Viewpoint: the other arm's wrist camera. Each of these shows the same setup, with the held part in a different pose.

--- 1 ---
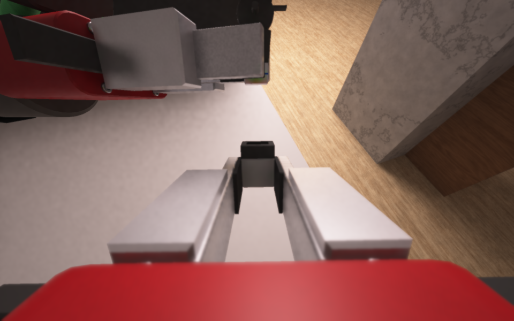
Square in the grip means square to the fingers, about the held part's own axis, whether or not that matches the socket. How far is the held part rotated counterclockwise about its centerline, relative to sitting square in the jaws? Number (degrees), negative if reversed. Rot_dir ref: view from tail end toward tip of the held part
12.7

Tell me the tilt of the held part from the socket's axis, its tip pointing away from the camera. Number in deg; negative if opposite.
0.1

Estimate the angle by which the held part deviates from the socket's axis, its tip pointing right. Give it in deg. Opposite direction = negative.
-0.3

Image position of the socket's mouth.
(257,142)

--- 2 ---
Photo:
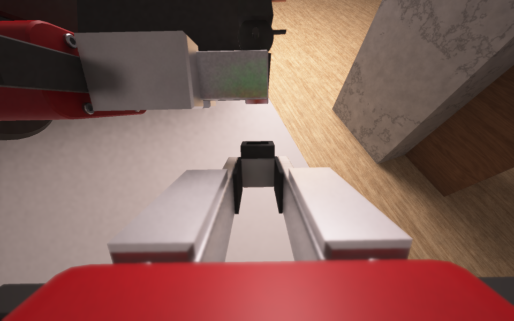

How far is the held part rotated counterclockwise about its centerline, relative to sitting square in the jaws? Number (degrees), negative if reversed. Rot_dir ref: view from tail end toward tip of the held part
0.0

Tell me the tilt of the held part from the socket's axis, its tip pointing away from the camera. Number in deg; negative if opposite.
0.0

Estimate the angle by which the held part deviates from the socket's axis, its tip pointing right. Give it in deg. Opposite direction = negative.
0.0

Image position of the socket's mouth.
(257,142)

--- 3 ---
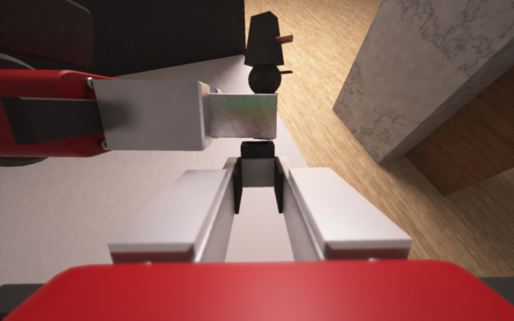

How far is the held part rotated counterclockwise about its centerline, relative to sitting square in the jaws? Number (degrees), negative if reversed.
-31.8

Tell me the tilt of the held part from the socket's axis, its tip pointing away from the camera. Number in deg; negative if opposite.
0.3

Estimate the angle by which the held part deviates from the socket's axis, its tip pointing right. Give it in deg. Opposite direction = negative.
-0.4

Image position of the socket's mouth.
(257,142)

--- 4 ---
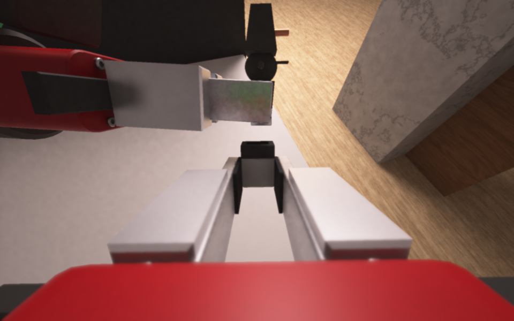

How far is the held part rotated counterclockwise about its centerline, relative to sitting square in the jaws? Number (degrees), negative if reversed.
0.1

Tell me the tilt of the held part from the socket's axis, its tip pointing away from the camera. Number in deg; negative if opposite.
0.2

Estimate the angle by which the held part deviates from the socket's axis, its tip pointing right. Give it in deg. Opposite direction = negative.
-0.6

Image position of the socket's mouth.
(257,142)

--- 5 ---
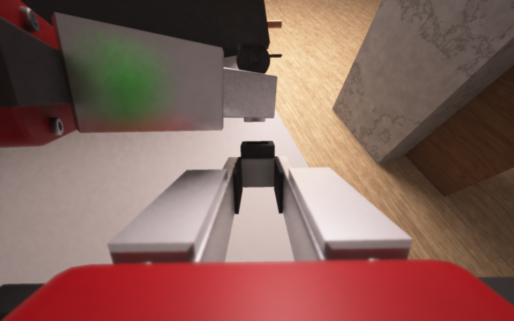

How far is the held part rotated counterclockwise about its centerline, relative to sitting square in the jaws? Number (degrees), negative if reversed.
-28.6

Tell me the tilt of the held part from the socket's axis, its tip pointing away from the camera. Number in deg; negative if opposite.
1.7

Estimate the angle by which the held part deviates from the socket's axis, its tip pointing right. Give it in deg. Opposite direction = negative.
-0.1

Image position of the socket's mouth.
(257,142)

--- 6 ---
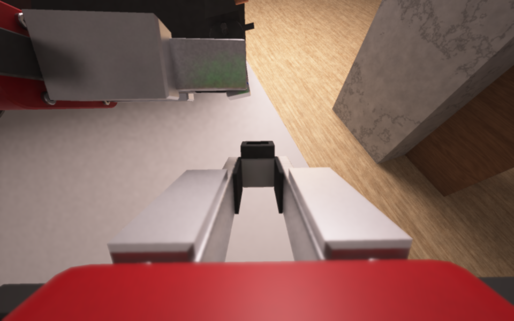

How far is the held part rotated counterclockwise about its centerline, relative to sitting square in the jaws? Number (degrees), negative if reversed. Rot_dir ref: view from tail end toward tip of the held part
-6.8

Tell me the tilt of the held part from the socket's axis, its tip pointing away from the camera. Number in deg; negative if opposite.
-13.7

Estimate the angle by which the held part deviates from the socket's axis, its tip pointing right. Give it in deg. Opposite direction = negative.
9.9

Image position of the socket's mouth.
(257,142)

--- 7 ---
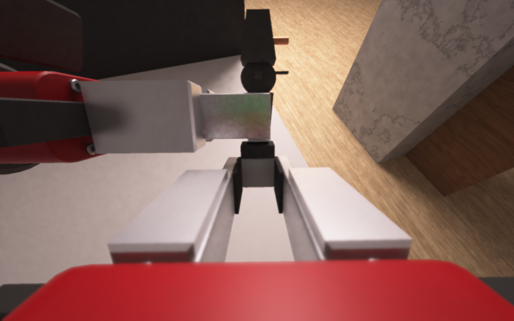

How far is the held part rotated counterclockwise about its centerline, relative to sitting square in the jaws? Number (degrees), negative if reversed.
0.0

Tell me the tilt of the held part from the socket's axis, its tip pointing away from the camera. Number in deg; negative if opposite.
-1.8

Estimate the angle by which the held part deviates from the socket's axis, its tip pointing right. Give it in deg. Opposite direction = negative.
-0.4

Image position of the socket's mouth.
(257,142)

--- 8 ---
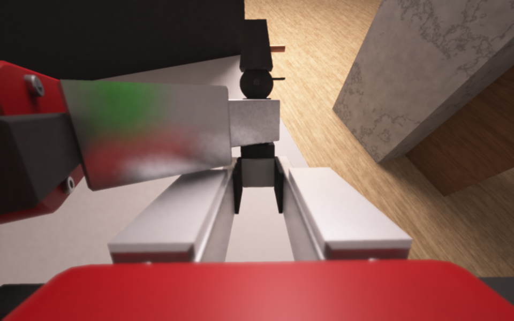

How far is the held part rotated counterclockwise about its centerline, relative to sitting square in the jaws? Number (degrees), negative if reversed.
-31.6

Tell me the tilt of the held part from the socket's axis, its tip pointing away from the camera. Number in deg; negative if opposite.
-0.3

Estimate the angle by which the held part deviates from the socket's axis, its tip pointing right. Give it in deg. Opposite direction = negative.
0.0

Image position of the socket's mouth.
(257,142)
